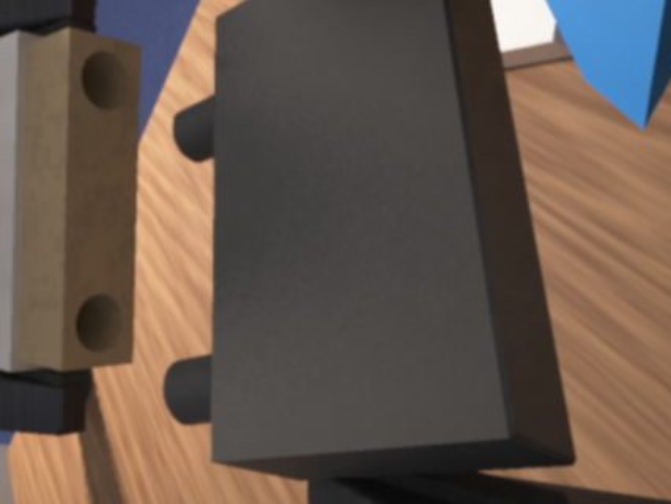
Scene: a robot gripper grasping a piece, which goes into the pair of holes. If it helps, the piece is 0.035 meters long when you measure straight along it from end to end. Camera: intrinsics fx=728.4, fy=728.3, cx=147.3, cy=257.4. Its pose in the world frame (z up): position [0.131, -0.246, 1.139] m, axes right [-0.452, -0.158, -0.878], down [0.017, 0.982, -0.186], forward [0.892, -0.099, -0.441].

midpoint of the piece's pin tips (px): (184, 256)
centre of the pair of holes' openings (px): (102, 202)
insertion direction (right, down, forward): [-0.64, -0.03, 0.77]
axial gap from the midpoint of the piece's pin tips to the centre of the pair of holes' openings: 16.1 mm
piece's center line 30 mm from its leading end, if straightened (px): (424, 264)
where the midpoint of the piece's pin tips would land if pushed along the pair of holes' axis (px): (102, 253)

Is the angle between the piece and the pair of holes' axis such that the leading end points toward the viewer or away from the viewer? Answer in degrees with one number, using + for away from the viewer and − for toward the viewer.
-9

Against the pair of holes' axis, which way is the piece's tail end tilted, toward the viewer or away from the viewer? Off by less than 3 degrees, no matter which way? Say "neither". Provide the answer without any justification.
away

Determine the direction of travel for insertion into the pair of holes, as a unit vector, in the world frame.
[0.97, 0.00, 0.23]

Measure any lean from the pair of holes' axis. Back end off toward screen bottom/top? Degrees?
Toward screen top, 15°

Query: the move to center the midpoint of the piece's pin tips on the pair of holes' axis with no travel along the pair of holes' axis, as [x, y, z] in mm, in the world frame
[-0.3, -6.6, 1.3]

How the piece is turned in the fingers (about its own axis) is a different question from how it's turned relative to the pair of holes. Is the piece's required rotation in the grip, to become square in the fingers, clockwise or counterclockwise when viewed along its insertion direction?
Counterclockwise

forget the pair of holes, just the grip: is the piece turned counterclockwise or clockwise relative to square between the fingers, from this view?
clockwise

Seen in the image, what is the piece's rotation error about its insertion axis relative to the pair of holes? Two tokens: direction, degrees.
clockwise 18

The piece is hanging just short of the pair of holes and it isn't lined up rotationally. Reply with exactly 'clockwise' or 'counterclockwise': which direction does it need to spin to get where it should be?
counterclockwise

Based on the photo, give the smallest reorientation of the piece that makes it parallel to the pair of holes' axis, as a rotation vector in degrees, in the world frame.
[4, 5, -16]
